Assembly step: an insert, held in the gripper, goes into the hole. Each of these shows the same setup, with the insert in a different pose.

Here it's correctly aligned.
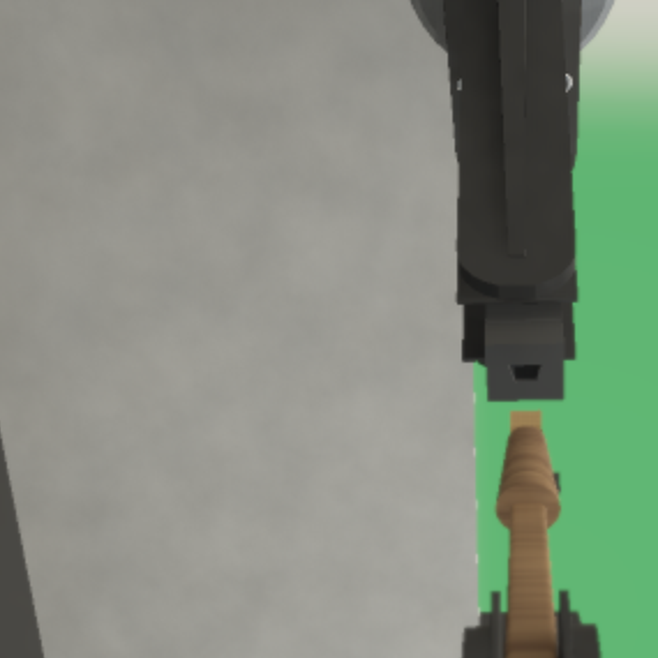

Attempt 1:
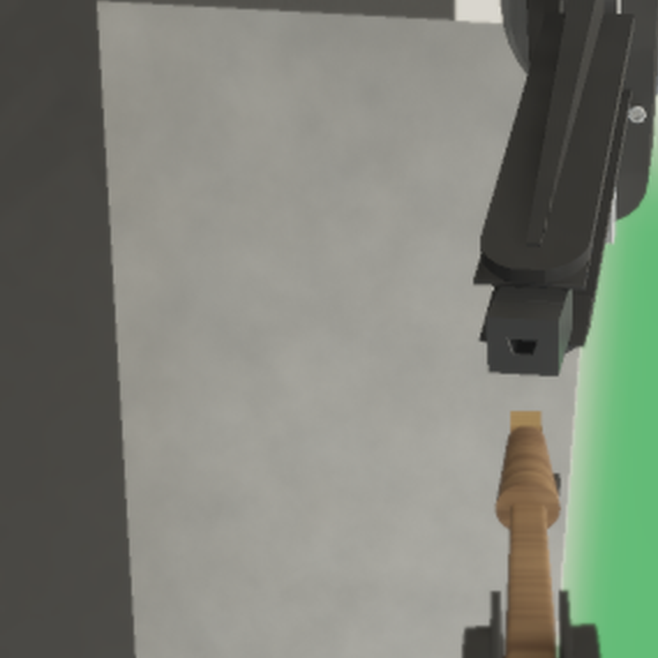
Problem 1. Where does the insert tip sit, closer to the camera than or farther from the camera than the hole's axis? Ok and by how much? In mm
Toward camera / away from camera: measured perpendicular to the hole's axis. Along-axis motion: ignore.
closer, 2.6 mm
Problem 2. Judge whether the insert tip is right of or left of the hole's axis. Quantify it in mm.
right, 4.6 mm
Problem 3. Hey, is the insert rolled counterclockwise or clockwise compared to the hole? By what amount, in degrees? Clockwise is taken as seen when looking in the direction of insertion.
clockwise, 2°
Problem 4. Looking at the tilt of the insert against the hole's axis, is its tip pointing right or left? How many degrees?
left, 10°
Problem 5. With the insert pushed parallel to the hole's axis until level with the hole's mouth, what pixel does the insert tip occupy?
[549, 343]

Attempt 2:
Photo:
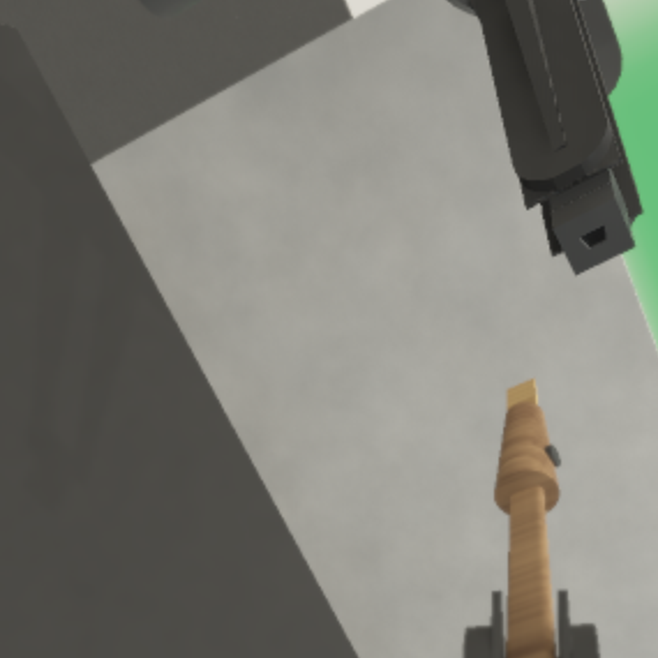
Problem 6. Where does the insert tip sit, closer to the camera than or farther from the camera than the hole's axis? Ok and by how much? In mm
closer, 2.2 mm
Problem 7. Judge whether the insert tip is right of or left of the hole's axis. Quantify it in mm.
left, 15.7 mm
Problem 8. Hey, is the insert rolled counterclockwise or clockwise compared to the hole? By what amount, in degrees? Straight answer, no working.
0°
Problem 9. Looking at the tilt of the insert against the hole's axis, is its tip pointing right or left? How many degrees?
right, 1°
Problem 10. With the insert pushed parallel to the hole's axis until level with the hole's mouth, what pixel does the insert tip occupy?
[517, 237]

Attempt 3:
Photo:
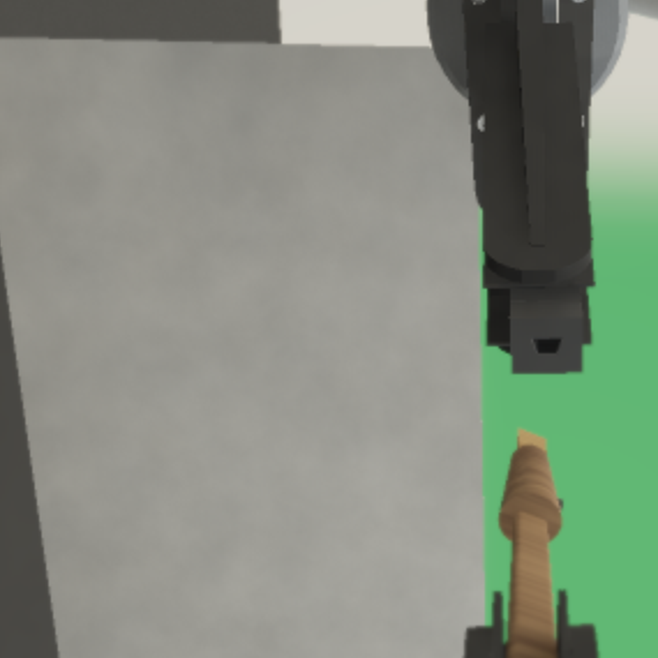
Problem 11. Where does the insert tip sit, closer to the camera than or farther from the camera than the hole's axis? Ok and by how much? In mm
farther, 3.5 mm
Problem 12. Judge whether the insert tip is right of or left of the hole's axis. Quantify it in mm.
left, 3.9 mm
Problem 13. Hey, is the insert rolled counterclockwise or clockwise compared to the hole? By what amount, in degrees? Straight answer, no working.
clockwise, 25°
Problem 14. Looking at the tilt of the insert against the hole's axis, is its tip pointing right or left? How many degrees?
0°
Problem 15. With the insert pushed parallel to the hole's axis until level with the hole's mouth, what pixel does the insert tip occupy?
[527, 364]

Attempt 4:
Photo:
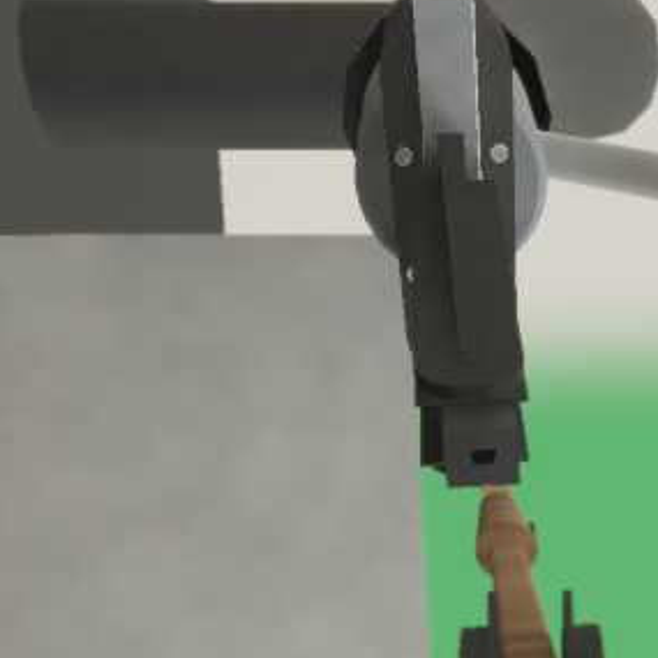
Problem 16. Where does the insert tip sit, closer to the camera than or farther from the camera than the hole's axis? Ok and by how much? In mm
farther, 2.1 mm
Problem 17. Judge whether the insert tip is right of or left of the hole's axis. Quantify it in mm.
right, 1.5 mm
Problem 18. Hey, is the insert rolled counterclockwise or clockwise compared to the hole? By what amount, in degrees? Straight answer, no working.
counterclockwise, 1°
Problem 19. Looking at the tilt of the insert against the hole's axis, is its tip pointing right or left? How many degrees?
left, 1°
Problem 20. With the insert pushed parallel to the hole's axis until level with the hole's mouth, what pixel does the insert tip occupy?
[491, 467]

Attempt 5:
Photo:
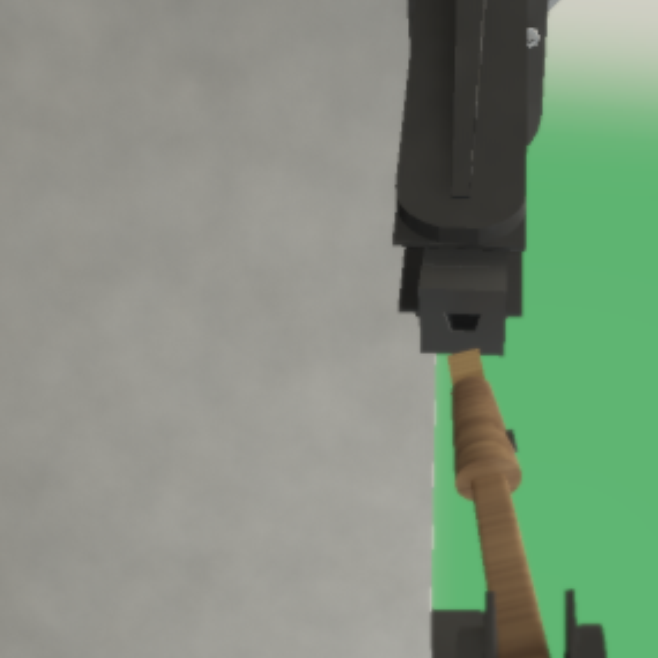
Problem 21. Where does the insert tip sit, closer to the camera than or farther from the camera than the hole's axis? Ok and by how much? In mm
farther, 0.9 mm
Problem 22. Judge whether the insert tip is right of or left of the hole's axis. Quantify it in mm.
right, 0.7 mm
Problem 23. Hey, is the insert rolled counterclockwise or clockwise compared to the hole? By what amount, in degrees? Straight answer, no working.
counterclockwise, 13°
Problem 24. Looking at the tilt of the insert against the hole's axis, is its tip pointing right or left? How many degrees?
left, 11°
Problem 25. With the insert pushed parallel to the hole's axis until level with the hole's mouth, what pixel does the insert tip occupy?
[466, 328]

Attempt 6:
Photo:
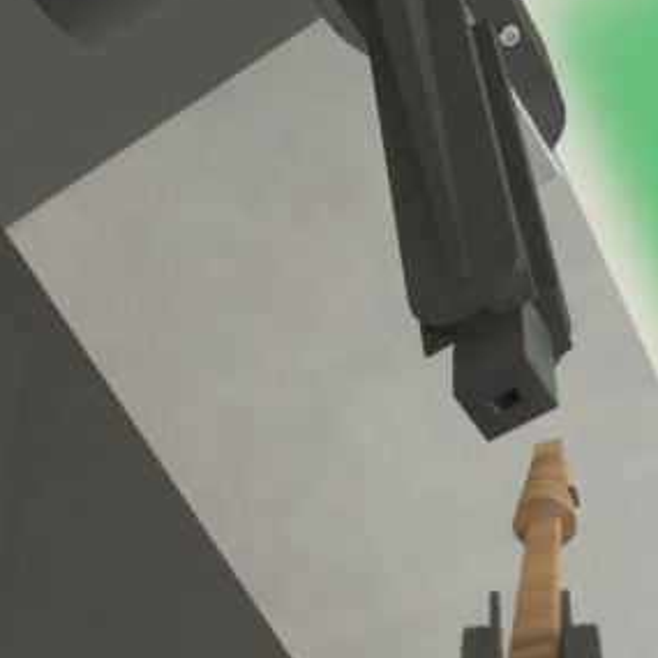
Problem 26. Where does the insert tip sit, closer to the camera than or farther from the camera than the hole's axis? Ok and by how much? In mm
farther, 8.5 mm
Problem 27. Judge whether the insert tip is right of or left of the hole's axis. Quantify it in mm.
right, 6.9 mm
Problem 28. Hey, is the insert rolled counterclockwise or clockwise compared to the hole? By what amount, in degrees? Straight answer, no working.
clockwise, 11°
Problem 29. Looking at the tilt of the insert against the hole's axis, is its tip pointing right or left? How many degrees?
right, 5°
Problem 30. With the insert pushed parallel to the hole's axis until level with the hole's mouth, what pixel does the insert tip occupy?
[550, 440]

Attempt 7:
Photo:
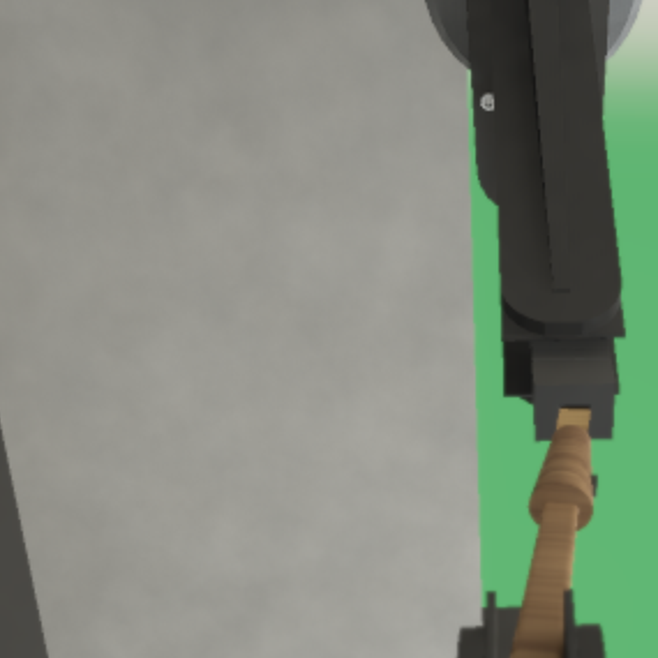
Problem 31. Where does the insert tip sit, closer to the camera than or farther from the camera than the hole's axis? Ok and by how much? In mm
closer, 3.8 mm
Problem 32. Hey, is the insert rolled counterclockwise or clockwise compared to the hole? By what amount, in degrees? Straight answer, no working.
0°
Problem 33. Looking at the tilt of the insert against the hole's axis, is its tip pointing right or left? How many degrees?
right, 8°
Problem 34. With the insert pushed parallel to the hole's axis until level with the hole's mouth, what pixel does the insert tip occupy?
[572, 394]
